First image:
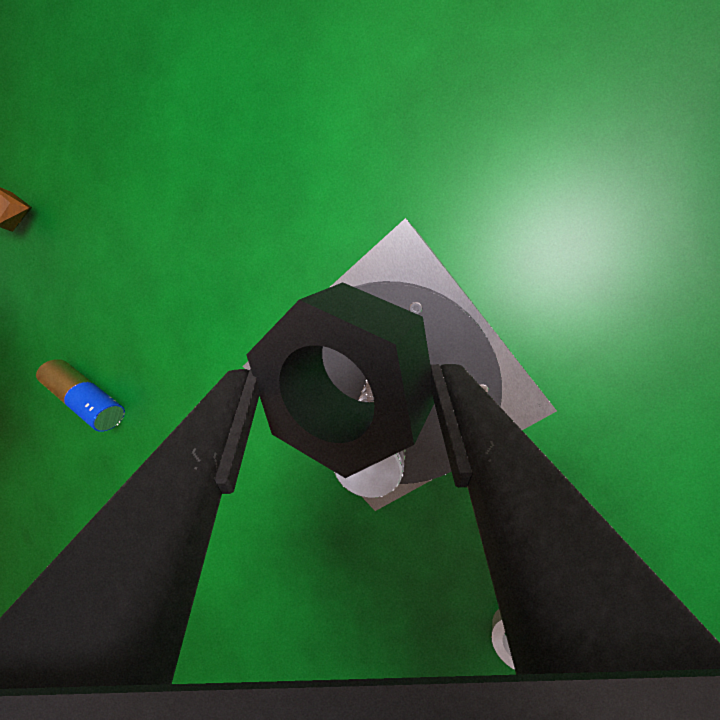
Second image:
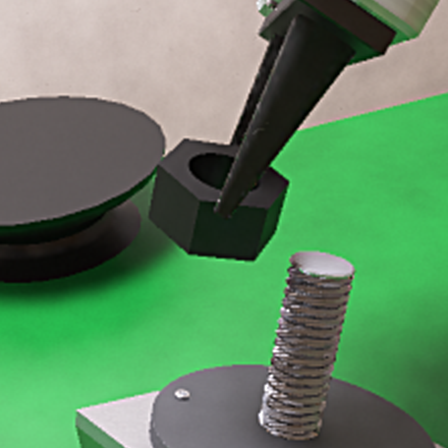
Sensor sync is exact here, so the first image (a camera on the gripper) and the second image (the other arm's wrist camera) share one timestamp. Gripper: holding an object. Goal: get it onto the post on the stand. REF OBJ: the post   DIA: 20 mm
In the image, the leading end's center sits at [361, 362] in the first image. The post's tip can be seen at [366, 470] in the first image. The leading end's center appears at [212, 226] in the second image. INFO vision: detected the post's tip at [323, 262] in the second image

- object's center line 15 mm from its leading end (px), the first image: [329, 391]
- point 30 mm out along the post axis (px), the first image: [339, 568]
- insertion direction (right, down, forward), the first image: [0.20, -0.32, 0.93]
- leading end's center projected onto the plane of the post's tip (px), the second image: [210, 244]
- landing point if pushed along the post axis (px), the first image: [365, 355]
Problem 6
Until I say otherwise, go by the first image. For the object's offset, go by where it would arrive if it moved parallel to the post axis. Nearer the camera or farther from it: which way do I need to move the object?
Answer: Farther from it.
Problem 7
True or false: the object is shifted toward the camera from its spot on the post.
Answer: True
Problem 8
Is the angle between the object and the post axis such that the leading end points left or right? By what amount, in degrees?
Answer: right, 11.6°
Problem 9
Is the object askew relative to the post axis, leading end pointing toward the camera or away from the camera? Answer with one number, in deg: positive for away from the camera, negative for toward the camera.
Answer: -7.5
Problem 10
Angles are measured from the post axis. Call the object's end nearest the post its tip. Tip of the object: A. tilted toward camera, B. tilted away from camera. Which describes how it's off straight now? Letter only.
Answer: A
